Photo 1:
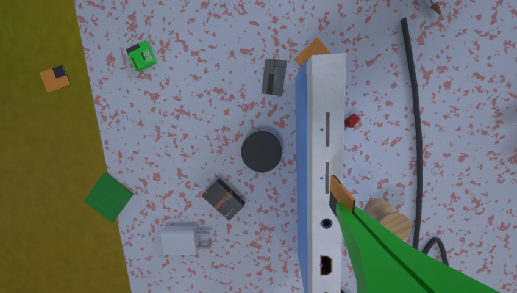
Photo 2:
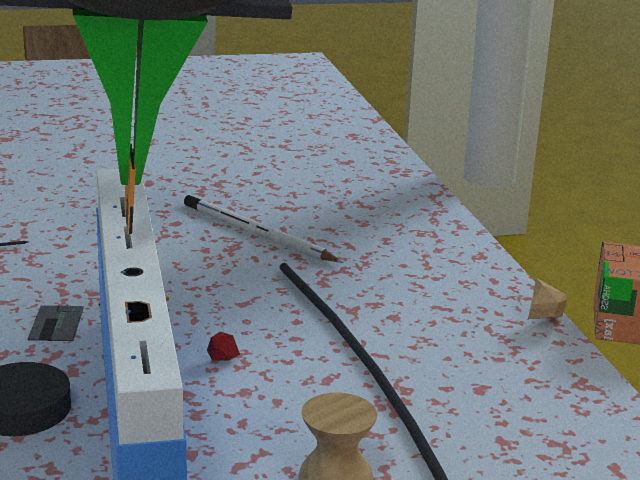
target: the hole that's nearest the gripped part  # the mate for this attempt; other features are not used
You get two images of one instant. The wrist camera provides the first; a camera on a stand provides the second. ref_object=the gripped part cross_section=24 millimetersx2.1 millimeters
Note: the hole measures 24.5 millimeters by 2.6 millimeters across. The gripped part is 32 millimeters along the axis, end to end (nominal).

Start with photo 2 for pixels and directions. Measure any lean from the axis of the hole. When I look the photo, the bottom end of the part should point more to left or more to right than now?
right

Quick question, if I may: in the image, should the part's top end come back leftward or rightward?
It should come back 4° leftward.

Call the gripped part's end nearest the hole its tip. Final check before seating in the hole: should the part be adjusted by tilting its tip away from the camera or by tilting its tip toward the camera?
It should be adjusted by tilting its tip 8° toward the camera.

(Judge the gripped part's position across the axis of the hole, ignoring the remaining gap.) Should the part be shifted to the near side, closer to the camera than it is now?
No

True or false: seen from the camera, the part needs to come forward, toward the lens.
False
